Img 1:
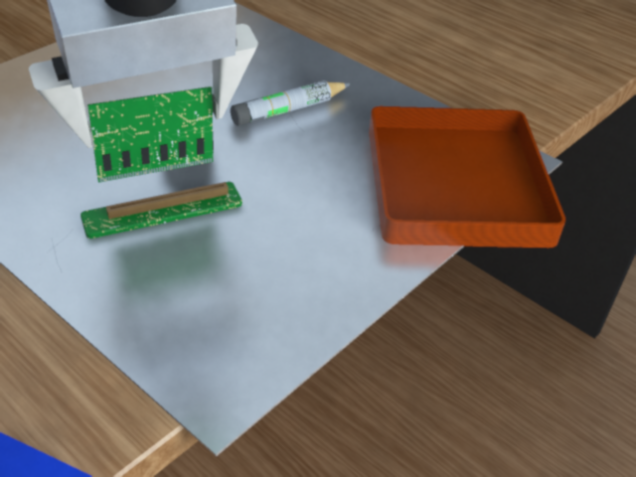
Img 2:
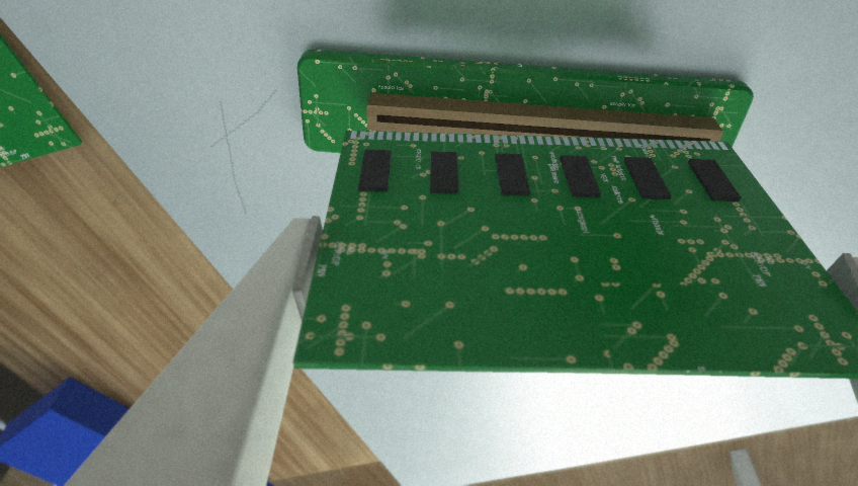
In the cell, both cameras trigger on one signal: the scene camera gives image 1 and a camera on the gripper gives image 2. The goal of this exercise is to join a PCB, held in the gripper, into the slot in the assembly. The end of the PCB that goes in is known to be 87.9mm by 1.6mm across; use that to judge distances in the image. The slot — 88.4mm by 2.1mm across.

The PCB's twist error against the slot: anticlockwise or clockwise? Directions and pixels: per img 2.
The twist error is anticlockwise.

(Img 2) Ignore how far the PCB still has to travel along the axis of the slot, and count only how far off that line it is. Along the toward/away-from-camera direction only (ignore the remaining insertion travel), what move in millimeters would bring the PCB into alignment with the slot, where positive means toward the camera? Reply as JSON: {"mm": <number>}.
{"mm": -9.3}

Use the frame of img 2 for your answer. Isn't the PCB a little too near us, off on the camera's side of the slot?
Yes

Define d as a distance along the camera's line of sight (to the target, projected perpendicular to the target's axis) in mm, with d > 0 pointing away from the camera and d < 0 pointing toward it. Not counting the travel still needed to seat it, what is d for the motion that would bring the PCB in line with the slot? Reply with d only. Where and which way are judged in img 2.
9.3

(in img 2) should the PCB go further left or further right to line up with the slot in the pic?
further right

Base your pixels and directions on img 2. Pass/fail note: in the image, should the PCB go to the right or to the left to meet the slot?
To the right

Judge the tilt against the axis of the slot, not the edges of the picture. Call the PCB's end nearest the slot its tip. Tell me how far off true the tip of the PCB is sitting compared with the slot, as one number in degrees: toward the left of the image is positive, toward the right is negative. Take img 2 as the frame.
2°

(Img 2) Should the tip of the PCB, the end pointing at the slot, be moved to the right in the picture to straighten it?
Yes
